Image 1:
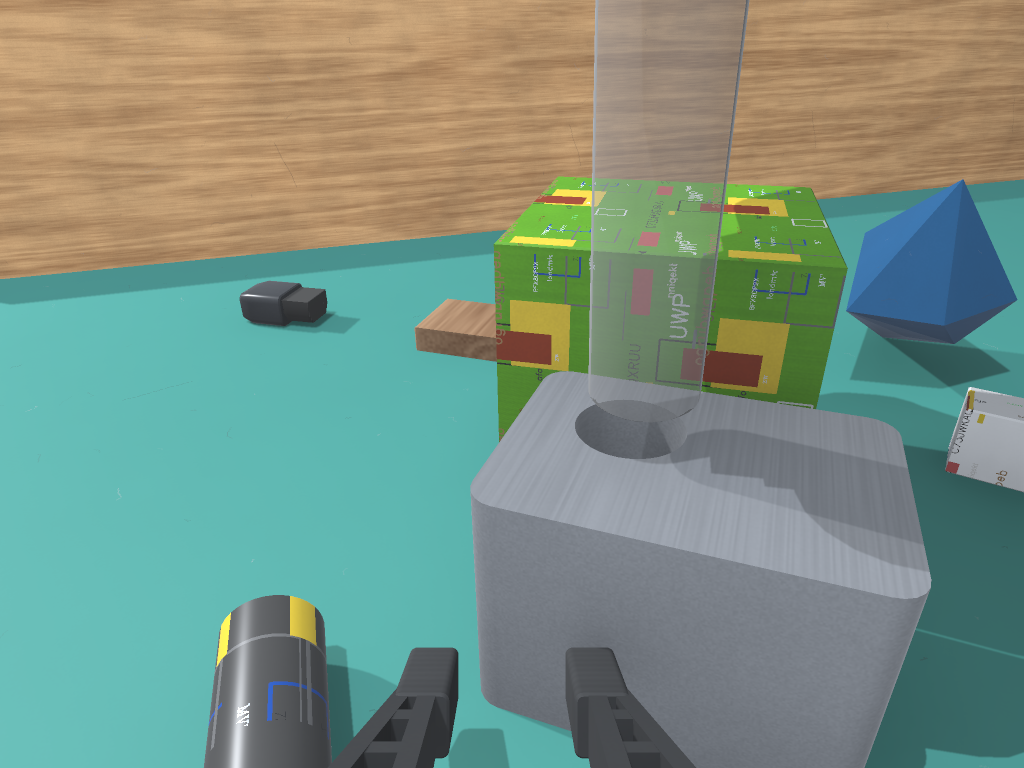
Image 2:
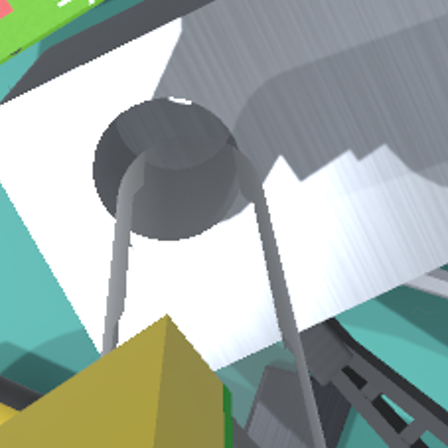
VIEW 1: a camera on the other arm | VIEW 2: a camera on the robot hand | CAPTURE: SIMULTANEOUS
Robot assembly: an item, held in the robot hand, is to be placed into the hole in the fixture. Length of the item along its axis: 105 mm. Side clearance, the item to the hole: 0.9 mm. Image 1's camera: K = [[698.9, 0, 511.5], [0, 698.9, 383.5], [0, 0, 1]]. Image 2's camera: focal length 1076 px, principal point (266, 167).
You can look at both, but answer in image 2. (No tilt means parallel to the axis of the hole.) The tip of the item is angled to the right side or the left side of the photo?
It is angled to the left side.

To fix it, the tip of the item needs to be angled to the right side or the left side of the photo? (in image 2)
It needs to be angled to the right side.

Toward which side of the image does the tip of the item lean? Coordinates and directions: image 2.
Left

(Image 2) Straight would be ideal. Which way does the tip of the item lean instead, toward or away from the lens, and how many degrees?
Toward the lens, 4°

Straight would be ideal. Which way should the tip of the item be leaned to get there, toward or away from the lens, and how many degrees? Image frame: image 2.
Away from the lens, 4°

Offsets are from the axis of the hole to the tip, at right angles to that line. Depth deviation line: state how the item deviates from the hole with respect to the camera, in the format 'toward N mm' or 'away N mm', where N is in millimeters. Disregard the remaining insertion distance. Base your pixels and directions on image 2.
away 1.7 mm

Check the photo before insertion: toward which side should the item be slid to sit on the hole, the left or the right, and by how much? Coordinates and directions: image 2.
The left, 4.5 mm
